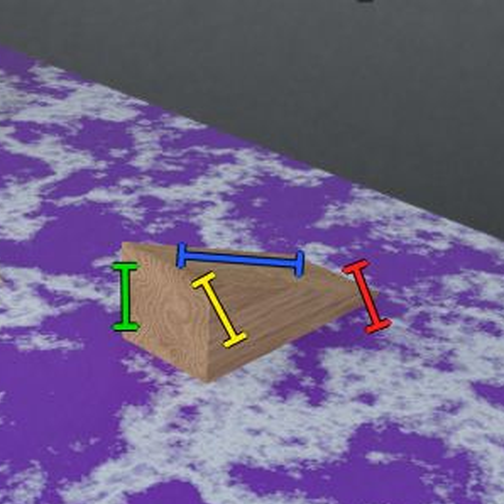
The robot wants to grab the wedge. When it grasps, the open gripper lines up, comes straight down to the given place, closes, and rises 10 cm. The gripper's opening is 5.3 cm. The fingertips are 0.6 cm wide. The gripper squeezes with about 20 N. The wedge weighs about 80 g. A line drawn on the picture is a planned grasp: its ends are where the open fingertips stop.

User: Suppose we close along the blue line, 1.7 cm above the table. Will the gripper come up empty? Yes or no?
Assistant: Yes
